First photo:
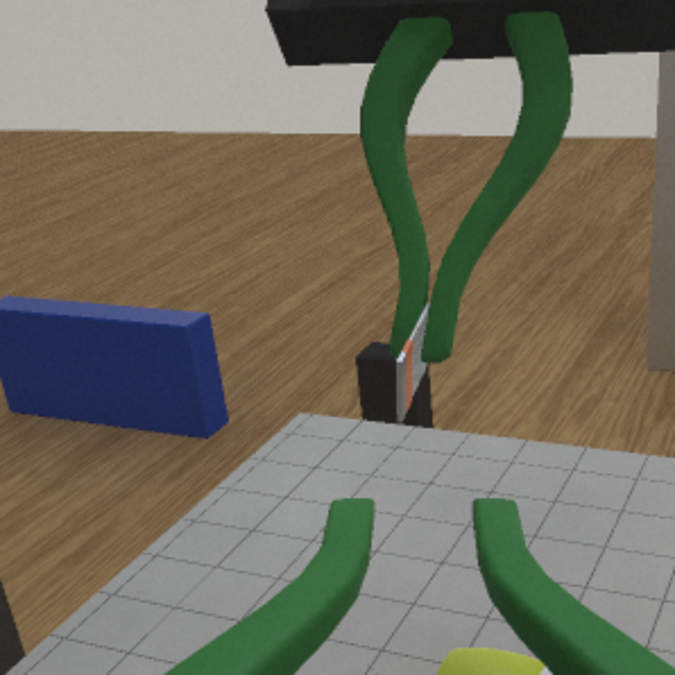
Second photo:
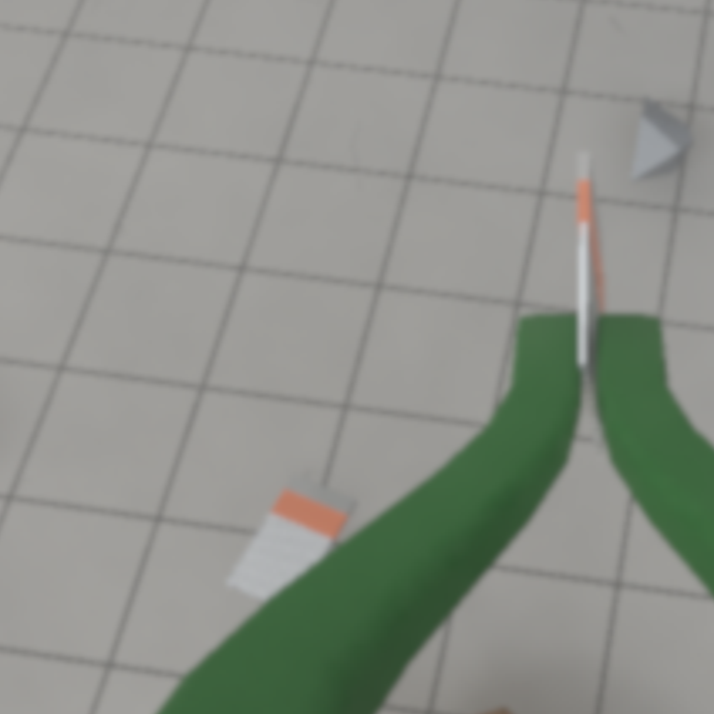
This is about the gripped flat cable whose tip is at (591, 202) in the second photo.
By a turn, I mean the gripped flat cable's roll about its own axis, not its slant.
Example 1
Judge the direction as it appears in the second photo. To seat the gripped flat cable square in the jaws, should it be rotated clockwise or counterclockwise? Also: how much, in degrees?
6° clockwise

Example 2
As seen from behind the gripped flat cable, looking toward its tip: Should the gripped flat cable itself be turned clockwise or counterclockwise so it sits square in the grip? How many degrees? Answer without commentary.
6° clockwise

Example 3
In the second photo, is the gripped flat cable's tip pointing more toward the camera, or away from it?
away
